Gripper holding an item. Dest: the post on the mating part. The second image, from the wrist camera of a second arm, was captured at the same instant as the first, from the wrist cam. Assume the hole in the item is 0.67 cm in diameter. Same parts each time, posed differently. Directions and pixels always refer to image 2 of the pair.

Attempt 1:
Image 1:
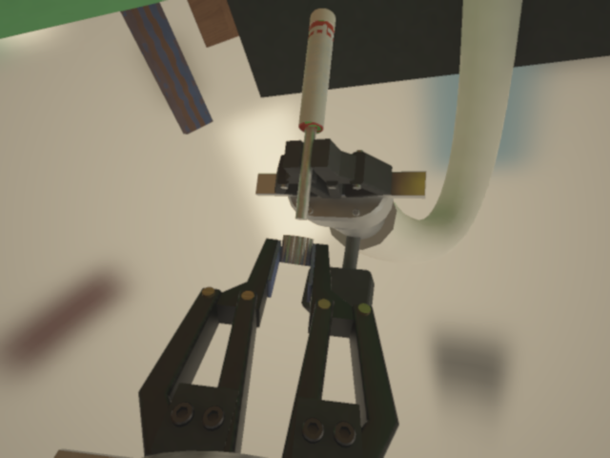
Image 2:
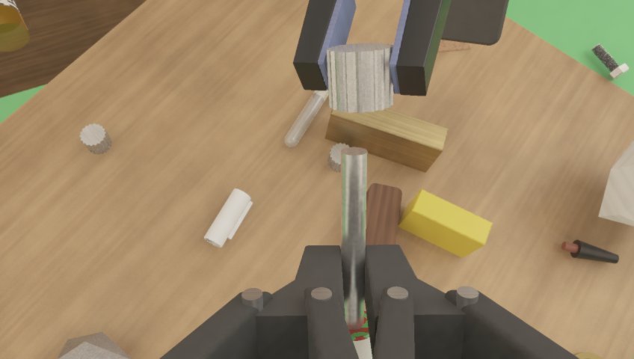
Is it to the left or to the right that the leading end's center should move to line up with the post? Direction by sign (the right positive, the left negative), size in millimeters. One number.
-1.6
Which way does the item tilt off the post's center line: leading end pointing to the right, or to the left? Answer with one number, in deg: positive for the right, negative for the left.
2
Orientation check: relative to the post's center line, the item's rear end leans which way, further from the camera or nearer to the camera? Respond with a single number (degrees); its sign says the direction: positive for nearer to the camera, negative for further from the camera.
1
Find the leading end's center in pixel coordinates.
(361, 104)
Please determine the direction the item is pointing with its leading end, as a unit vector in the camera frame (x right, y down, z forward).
[0.06, 0.92, 0.38]
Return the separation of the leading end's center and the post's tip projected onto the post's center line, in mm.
10.1 mm

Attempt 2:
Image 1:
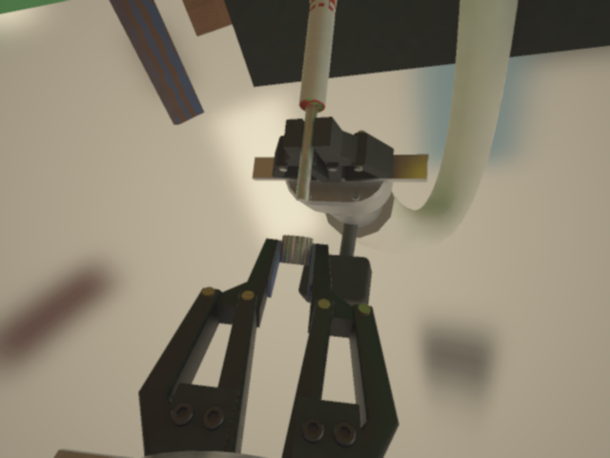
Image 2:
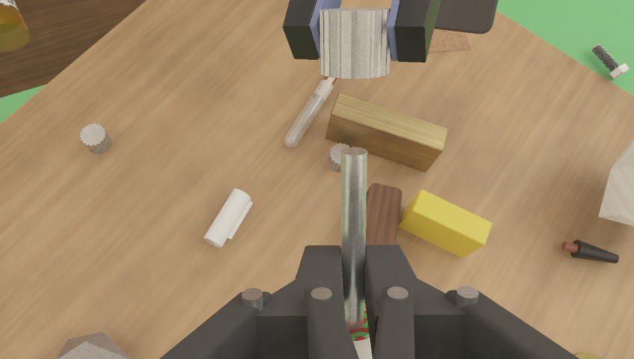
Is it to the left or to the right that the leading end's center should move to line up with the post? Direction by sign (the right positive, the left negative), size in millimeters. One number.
0.0
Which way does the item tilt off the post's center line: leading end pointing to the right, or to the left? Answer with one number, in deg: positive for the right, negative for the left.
0
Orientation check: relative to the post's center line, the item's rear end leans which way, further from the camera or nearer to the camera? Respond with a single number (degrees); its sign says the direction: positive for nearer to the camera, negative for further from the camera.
0
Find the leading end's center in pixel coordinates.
(354, 72)
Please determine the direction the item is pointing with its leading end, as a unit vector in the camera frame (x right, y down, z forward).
[0.02, 0.93, 0.37]
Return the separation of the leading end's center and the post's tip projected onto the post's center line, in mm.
18.8 mm

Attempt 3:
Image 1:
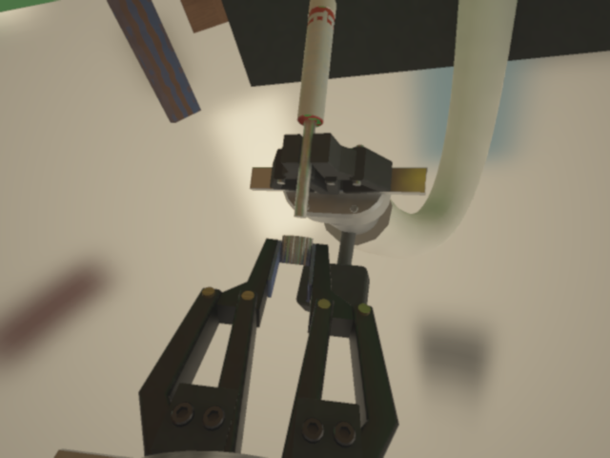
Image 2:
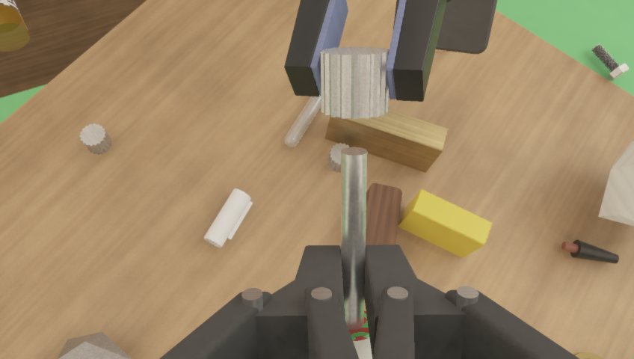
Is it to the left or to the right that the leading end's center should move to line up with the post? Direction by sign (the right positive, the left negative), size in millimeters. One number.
0.0
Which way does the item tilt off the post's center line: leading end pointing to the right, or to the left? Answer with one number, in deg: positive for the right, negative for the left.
0
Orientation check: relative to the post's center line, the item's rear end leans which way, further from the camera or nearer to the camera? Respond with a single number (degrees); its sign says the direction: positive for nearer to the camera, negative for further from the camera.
0
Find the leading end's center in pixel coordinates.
(354, 110)
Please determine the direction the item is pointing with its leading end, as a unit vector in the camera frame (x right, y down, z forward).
[0.02, 0.93, 0.37]
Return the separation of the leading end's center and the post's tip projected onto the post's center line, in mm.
10.1 mm

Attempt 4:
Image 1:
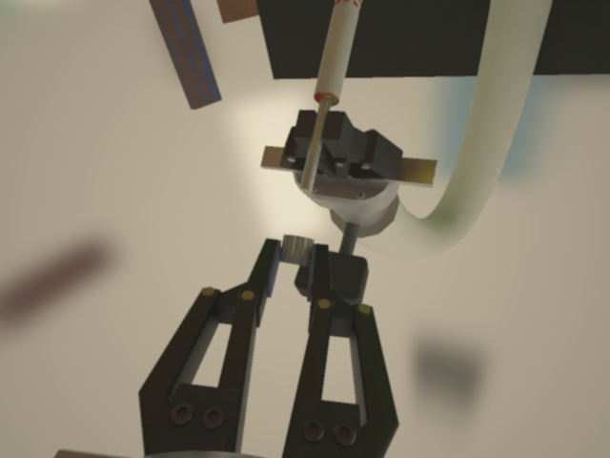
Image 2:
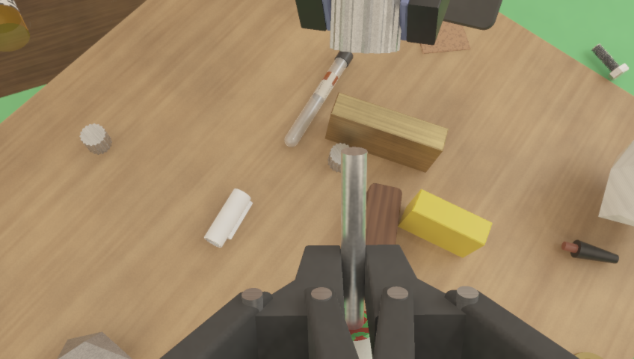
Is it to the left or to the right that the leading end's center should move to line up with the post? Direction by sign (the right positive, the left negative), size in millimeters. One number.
-2.1
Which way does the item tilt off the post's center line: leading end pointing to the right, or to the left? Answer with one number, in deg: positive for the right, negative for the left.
-3
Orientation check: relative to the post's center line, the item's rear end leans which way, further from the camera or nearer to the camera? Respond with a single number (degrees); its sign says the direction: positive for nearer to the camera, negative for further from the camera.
1
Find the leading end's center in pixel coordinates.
(364, 48)
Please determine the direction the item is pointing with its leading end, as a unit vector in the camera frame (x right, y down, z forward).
[-0.03, 0.92, 0.38]
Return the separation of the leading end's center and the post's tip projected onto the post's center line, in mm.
24.1 mm

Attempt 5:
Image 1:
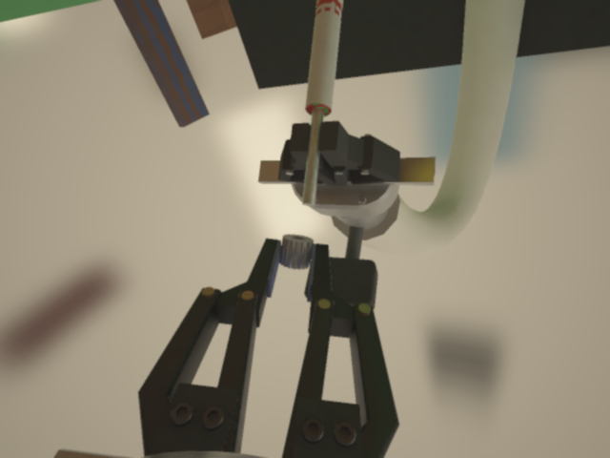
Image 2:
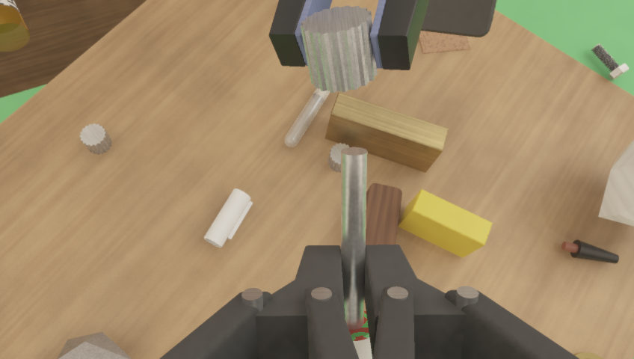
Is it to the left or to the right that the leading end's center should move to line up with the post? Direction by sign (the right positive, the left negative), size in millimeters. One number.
2.5
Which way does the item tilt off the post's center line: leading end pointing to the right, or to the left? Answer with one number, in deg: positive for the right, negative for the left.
8
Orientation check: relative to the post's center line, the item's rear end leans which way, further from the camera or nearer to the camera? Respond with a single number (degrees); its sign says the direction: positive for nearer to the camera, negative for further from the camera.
17
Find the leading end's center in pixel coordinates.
(344, 75)
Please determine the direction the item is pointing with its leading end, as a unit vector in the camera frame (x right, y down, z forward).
[0.17, 0.78, 0.61]
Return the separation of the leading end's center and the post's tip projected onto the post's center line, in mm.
17.6 mm

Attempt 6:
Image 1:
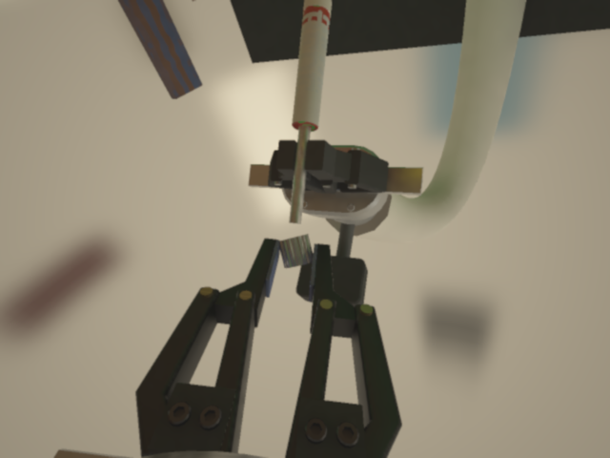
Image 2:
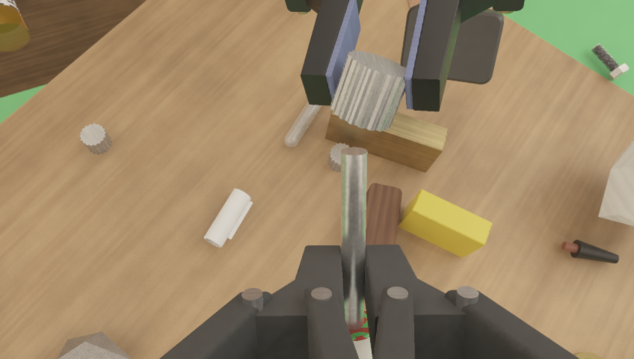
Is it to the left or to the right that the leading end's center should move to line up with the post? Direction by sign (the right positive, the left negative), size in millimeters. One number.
-1.4
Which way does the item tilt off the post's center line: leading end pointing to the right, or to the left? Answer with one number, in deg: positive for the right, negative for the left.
-19
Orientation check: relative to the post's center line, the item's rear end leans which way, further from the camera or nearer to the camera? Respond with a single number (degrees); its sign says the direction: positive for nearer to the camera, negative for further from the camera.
7
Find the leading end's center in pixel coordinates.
(360, 115)
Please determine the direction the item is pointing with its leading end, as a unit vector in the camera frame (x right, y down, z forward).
[-0.29, 0.83, 0.48]
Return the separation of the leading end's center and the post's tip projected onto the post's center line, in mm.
7.4 mm
